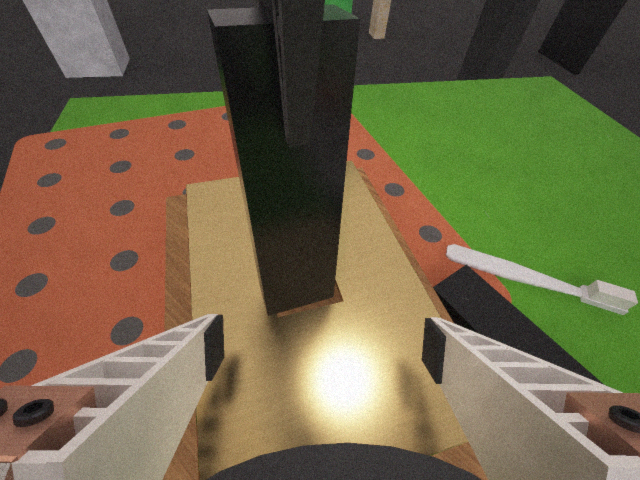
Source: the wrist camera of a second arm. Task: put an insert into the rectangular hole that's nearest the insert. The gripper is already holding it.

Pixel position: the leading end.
(296, 292)
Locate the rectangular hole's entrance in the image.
(306, 293)
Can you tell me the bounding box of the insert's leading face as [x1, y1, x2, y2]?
[260, 271, 333, 316]
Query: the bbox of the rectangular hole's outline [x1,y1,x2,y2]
[270, 272, 343, 317]
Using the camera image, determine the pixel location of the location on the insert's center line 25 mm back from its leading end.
(294, 256)
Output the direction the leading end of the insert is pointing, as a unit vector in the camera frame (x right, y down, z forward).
[-0.02, 0.70, 0.72]
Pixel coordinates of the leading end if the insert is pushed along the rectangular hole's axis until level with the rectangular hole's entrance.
(296, 296)
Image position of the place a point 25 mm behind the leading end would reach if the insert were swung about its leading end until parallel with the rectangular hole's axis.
(295, 261)
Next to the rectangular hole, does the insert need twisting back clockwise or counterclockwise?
clockwise
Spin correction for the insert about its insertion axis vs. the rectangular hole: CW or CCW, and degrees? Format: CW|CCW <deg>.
CW 3
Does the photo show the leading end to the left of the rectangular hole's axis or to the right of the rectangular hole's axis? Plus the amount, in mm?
4.9 mm left
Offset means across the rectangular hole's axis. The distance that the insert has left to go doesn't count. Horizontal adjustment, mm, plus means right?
4.9 mm
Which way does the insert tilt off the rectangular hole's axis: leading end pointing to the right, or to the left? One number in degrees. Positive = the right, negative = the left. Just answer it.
1
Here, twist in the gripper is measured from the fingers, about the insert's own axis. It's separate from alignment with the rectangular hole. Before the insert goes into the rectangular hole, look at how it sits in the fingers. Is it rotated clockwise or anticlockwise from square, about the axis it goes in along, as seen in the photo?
It's rotated anticlockwise from square.
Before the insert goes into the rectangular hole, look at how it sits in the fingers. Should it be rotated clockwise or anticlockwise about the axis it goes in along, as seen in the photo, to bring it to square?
It should be rotated clockwise.
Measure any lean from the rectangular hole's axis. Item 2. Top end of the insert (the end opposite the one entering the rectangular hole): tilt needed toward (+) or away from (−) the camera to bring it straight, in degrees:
5°
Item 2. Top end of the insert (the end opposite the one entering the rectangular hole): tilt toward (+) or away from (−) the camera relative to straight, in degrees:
-5°
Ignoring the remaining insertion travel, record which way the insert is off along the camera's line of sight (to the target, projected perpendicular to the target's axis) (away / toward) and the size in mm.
Toward, 1.3 mm
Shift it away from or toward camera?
Away
